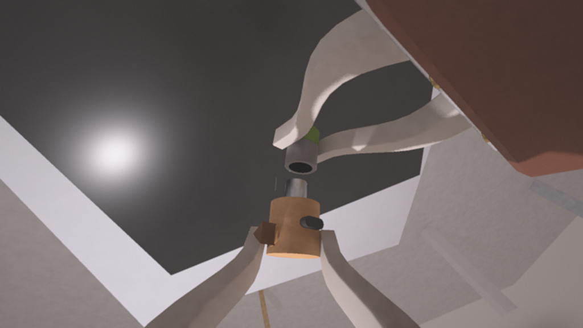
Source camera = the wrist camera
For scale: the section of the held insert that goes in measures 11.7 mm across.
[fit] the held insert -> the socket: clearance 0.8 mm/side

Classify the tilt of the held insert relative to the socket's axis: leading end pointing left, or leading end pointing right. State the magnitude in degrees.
left, 4°
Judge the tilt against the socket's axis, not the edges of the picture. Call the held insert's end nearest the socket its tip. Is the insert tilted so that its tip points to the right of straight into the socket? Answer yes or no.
no
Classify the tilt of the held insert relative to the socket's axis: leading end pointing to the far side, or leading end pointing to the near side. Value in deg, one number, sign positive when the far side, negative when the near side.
0
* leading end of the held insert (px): (296, 182)
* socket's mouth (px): (300, 167)
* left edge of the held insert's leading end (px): (286, 181)
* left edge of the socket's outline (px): (288, 166)
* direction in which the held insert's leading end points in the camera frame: [0.05, -0.89, 0.45]
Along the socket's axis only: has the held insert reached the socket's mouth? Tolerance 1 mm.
no
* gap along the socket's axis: 8.7 mm
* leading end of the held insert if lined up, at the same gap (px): (298, 182)
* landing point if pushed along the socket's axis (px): (297, 168)
